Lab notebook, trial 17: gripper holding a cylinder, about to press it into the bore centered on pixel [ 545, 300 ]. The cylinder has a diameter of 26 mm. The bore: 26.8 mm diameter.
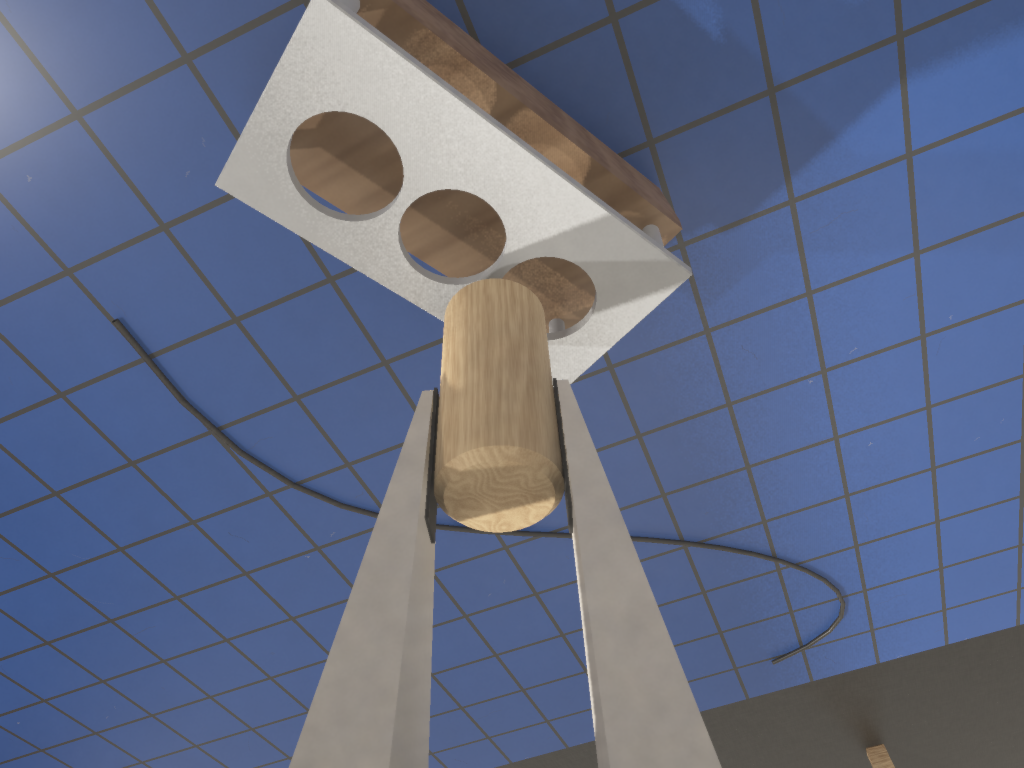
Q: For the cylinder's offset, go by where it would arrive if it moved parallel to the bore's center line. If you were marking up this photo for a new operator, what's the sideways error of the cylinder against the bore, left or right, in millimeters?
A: Left, 13.4 mm
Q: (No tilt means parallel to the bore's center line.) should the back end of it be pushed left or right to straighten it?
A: left
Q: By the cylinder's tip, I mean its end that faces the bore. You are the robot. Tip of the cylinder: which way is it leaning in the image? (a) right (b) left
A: b
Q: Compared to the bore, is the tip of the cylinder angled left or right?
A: Left.
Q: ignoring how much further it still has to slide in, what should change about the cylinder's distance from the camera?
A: make it closer
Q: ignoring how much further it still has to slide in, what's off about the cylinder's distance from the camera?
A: it's too far
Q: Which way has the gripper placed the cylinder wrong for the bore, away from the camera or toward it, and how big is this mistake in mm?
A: Away from the camera, 1.5 mm.
